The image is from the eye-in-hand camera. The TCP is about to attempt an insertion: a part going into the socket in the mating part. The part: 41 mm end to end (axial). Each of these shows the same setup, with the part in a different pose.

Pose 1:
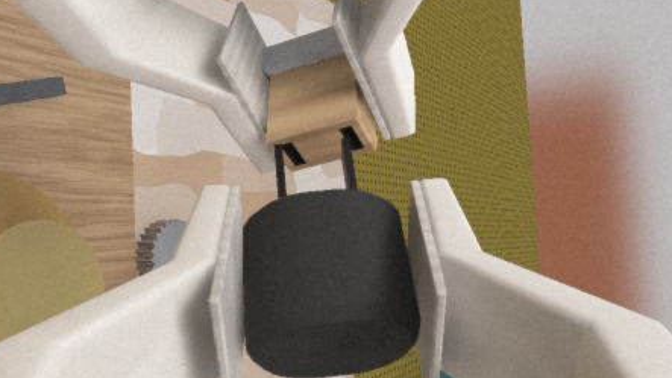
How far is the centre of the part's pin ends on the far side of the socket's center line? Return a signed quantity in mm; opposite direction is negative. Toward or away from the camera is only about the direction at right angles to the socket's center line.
-4

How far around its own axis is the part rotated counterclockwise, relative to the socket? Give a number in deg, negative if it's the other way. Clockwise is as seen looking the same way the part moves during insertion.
-22
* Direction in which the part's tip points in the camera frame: [-0.12, -0.79, 0.61]

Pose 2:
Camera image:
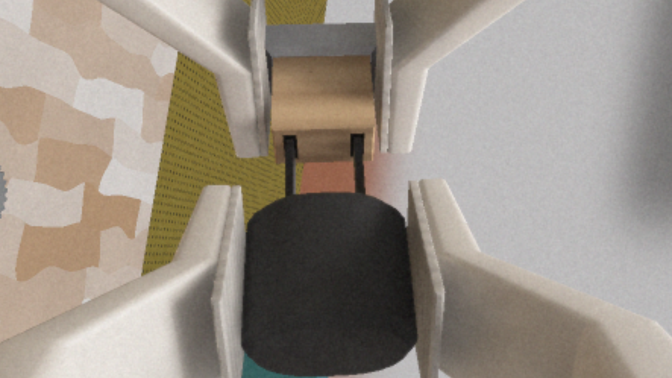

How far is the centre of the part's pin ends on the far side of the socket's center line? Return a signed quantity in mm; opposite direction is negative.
0

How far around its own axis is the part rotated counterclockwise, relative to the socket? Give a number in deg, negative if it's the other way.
0
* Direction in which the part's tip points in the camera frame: [-0.04, -0.82, 0.57]

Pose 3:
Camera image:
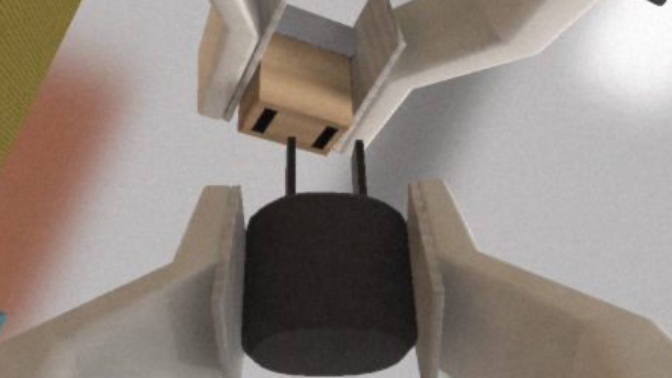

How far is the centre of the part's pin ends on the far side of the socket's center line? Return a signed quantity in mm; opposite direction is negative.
1

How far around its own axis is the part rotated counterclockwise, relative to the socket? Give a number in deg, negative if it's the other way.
20
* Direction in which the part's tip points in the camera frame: [-0.04, -0.82, 0.57]

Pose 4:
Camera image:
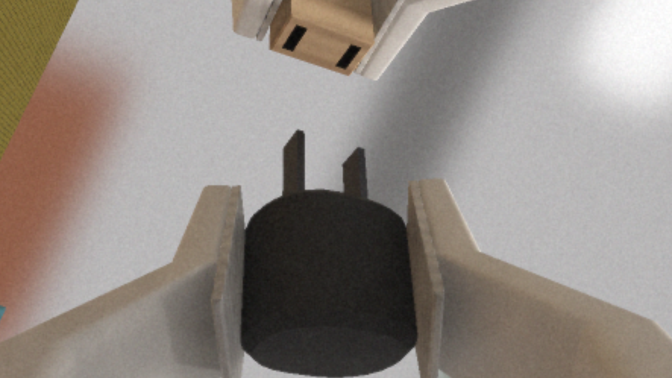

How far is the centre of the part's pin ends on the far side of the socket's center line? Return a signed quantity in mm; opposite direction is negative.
0

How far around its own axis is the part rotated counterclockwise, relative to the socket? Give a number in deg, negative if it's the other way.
0
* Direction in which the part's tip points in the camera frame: [-0.04, -0.82, 0.57]

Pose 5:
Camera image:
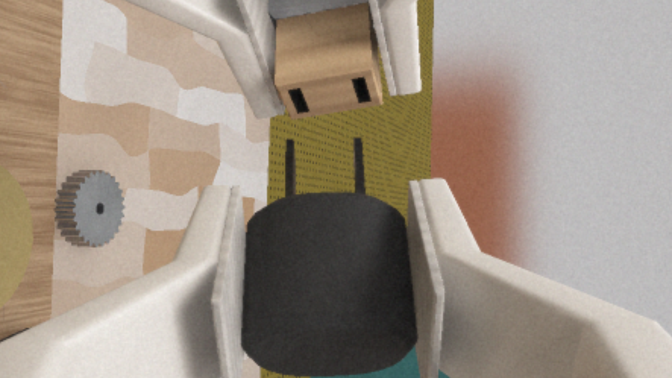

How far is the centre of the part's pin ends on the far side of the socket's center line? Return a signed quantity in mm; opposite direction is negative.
2

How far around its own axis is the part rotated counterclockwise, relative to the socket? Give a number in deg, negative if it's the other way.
-13
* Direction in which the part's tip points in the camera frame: [-0.04, -0.82, 0.57]
